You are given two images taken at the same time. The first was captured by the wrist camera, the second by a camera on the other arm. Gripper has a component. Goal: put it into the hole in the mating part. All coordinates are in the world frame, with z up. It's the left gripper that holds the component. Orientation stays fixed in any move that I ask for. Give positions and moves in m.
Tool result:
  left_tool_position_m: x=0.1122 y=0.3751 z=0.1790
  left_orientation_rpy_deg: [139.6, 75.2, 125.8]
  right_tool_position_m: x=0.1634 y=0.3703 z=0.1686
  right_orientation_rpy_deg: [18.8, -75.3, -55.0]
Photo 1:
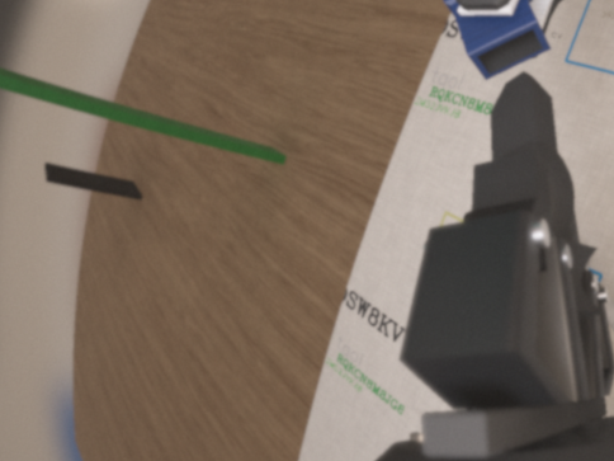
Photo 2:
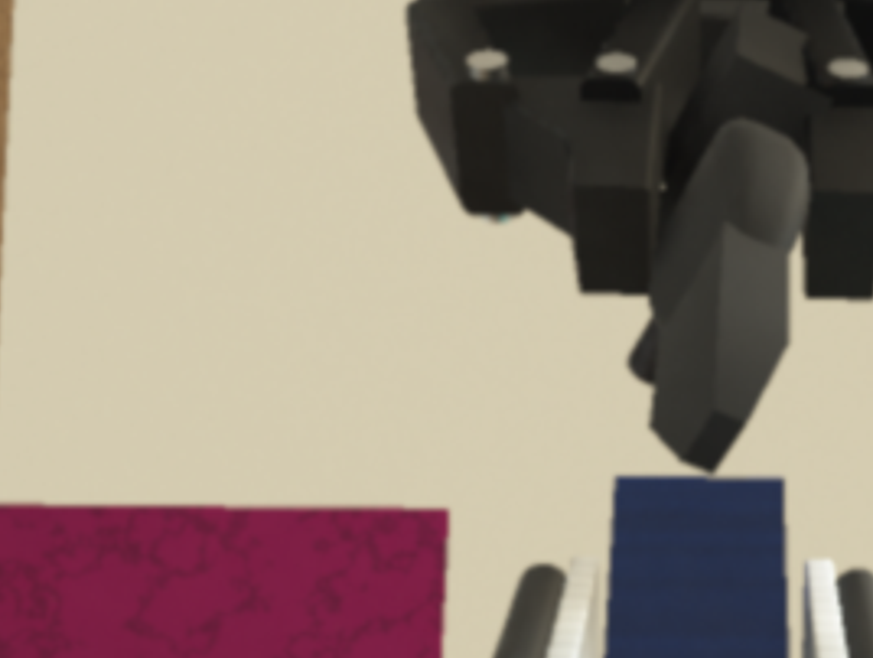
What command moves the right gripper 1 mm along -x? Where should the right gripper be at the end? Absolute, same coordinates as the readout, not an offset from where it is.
x=0.1624 y=0.3703 z=0.1686

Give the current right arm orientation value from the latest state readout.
[18.8, -75.3, -55.0]
